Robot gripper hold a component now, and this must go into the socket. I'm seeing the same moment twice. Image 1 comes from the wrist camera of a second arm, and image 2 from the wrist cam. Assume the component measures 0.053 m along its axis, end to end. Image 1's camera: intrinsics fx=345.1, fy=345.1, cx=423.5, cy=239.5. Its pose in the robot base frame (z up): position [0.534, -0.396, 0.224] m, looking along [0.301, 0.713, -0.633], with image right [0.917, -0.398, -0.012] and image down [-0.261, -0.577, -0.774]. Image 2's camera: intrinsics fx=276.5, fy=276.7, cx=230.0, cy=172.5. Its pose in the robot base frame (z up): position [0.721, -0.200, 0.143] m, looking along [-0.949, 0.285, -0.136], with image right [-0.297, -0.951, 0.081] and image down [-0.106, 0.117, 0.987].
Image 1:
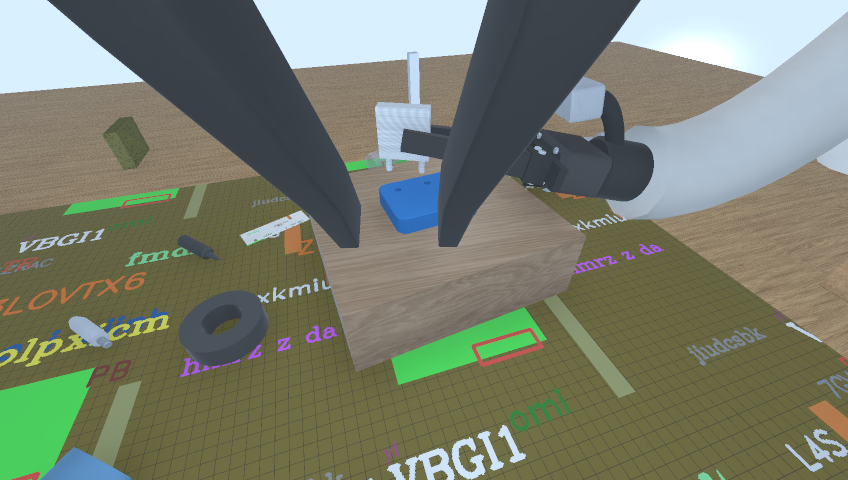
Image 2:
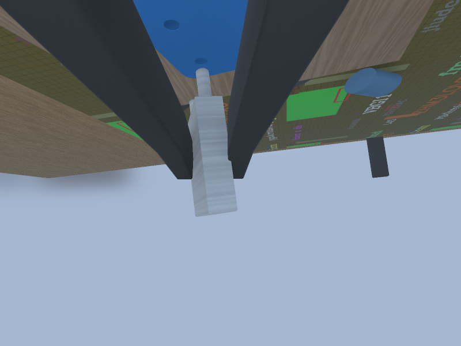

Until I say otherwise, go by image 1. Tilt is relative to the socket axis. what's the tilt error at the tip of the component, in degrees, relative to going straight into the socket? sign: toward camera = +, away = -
-2.9°
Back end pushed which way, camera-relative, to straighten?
Away from the camera.
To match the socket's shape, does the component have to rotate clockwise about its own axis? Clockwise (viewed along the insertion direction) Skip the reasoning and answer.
No
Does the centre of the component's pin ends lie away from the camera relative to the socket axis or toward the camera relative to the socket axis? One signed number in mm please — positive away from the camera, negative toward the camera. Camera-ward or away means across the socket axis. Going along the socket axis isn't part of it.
-2.5
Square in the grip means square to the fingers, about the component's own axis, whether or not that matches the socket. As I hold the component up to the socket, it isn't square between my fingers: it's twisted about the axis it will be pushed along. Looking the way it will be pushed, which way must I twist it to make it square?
Counterclockwise
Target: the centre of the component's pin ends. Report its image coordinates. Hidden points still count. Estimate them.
[405, 171]
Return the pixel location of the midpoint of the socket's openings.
[413, 186]
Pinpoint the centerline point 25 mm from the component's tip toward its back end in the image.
[404, 142]
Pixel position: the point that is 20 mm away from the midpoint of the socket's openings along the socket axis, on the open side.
[412, 164]
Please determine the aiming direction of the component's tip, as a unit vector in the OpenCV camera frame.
[0.00, 0.74, 0.67]
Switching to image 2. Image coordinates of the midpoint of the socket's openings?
[188, 45]
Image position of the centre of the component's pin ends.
[197, 87]
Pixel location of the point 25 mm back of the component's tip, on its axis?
[204, 144]
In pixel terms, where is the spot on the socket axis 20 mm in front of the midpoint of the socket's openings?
[191, 92]
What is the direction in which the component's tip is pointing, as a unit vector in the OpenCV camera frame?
[-0.13, -0.98, 0.14]
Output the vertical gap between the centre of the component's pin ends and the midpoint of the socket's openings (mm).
15.3 mm
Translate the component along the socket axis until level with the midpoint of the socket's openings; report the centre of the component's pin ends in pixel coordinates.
[195, 53]
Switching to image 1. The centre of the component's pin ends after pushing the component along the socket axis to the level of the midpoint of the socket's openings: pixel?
[406, 187]
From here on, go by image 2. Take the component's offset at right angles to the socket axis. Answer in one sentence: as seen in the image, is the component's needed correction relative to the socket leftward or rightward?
Its needed correction is leftward.
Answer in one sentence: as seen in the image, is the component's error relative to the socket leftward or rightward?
Its error is rightward.
